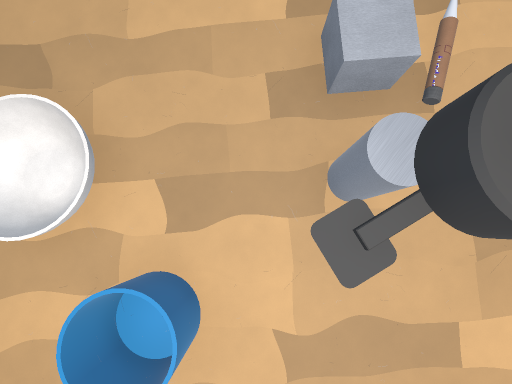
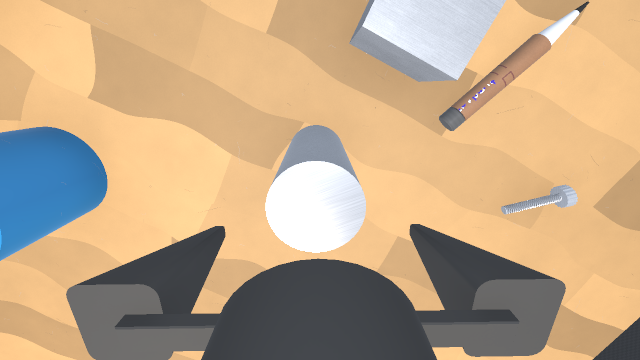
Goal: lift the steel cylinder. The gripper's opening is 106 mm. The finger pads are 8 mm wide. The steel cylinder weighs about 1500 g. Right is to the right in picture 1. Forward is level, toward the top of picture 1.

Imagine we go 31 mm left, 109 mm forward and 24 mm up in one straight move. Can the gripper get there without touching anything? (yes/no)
yes
